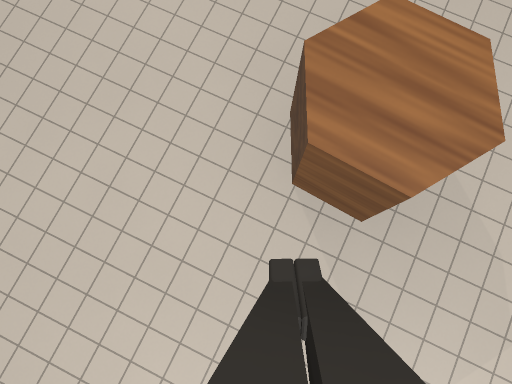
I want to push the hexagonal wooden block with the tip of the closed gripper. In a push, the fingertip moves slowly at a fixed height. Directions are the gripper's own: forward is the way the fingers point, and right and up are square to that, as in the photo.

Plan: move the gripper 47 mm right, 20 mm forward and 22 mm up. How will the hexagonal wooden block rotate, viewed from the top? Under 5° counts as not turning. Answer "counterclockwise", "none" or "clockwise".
counterclockwise

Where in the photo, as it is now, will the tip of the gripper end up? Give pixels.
(443, 167)

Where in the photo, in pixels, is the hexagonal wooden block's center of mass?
(374, 123)
